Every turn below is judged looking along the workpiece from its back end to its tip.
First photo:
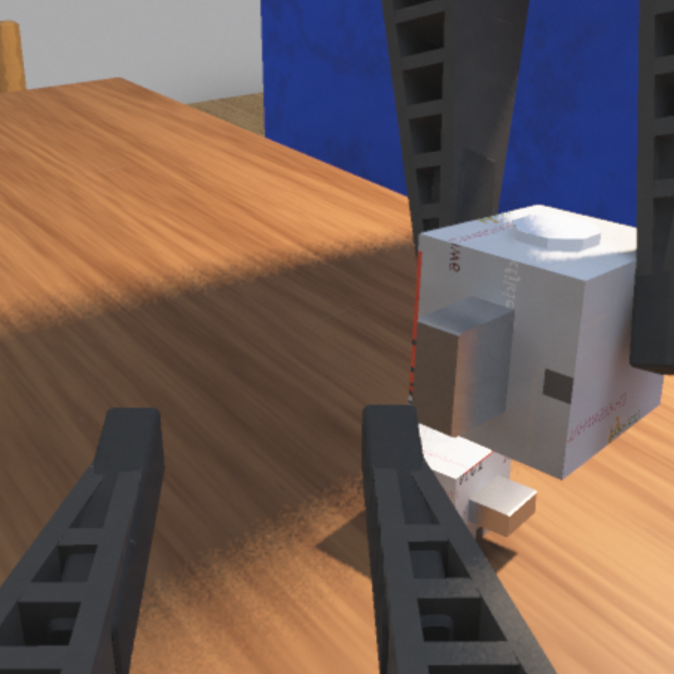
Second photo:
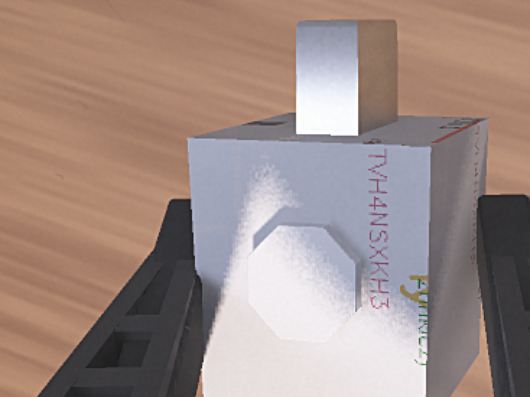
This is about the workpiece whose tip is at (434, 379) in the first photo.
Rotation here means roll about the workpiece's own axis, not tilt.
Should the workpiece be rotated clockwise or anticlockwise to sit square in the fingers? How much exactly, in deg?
Clockwise, 16.8 deg
